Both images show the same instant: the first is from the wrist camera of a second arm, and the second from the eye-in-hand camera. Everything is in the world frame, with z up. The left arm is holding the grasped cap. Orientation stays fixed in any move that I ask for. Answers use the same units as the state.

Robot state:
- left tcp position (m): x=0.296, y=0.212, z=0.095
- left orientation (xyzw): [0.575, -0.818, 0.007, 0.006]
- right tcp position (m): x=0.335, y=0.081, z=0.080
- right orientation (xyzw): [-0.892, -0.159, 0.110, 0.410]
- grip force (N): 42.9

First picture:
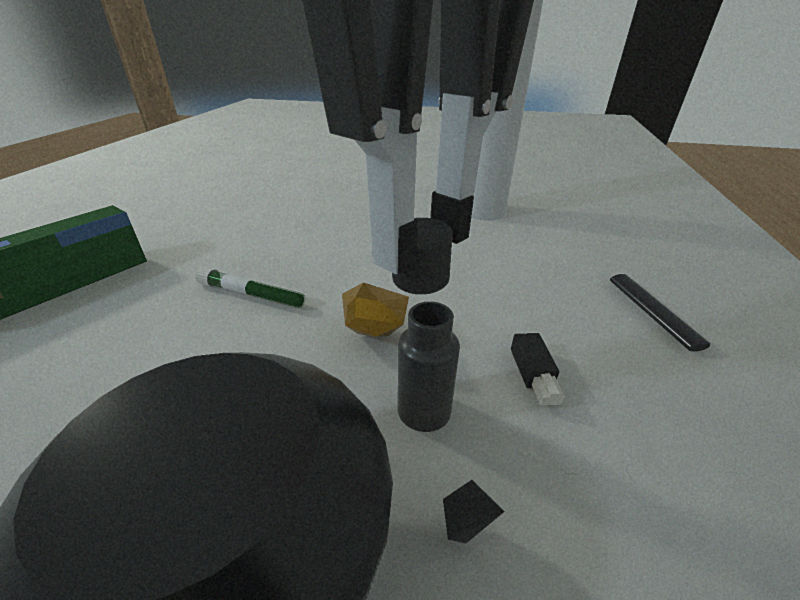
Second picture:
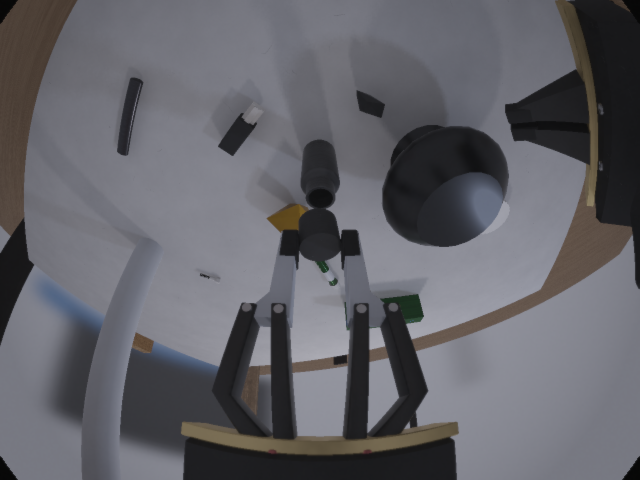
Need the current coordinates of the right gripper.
x=0.335, y=0.081, z=0.080
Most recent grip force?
42.9 N
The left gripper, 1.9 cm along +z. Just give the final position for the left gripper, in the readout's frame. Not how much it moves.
x=0.296, y=0.212, z=0.114
